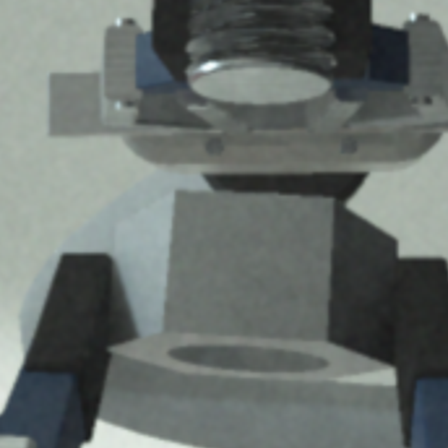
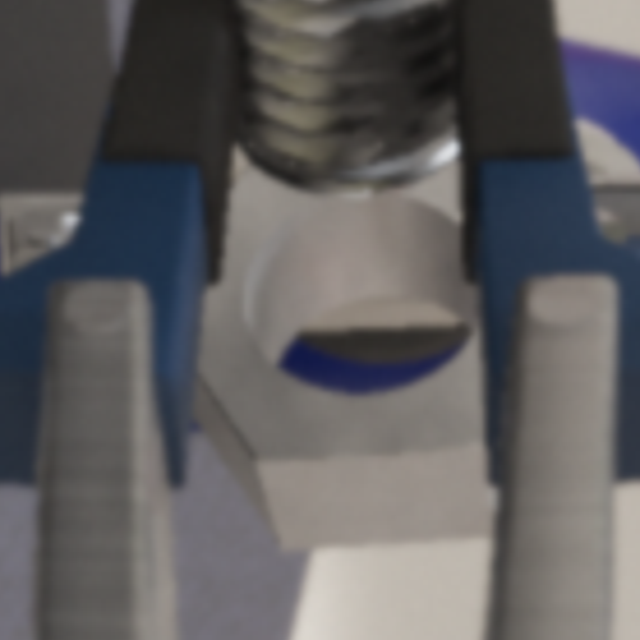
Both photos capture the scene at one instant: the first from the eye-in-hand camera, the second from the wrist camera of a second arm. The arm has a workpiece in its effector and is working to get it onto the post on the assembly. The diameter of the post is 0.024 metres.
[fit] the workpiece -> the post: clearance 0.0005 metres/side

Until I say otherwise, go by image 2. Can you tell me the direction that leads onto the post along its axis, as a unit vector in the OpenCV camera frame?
[0.00, -0.82, -0.58]

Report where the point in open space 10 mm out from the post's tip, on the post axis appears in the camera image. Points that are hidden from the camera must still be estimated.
(354, 190)

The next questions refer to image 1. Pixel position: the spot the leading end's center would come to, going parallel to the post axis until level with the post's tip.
(257, 89)

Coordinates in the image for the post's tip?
(261, 86)

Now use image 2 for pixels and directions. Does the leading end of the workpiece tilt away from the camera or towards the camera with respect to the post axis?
towards

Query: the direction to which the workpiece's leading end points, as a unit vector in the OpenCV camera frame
[-0.06, -0.72, -0.69]

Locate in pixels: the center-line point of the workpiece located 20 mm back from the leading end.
(381, 388)

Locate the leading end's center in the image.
(365, 290)

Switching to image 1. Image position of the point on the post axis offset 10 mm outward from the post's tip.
(261, 148)

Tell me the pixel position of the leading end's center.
(257, 230)

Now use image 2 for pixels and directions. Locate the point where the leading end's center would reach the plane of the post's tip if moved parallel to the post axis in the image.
(358, 129)

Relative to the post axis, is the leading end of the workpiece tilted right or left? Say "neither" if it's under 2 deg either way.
left

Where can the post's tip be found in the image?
(351, 116)

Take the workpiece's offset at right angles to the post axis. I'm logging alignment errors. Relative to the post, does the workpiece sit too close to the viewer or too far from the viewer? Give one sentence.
It sits too close to the viewer.

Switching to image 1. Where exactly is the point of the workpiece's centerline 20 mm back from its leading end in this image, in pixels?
(248, 357)

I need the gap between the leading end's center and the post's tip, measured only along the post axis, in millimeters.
22.7 mm

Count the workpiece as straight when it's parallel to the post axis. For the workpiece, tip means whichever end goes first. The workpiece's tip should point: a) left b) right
a

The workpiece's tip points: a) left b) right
b

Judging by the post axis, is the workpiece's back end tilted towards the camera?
yes

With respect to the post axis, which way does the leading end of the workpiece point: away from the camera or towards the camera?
away
